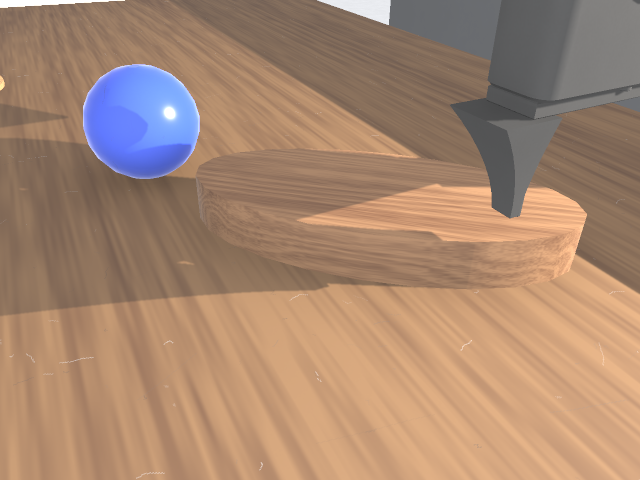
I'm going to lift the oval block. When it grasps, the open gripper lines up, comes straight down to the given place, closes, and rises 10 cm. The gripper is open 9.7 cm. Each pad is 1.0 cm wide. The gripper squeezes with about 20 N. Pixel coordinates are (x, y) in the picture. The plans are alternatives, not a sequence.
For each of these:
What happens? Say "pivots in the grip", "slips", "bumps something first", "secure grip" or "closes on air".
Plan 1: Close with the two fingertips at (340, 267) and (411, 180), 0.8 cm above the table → secure grip
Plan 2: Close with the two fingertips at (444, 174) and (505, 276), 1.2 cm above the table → secure grip
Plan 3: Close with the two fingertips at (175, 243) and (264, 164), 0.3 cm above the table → slips
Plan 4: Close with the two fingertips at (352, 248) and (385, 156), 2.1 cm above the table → secure grip
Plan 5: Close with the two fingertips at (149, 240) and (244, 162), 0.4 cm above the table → slips
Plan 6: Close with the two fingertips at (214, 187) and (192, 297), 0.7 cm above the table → bumps something first
